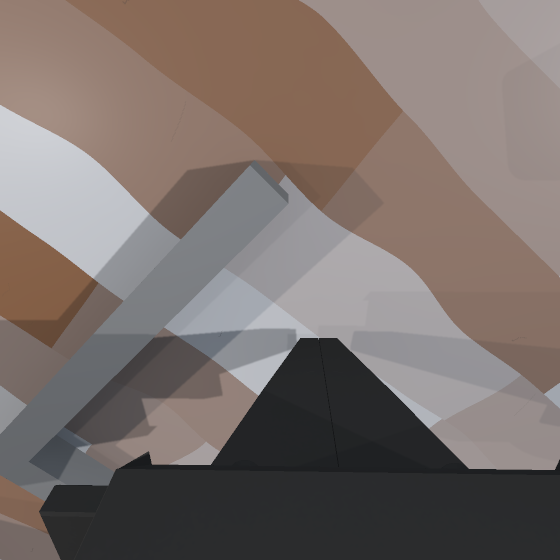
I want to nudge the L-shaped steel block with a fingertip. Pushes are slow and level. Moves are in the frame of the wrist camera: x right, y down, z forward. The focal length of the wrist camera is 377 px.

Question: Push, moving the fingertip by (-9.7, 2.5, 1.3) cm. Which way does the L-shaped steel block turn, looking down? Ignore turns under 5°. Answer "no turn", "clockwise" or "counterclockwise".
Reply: no turn
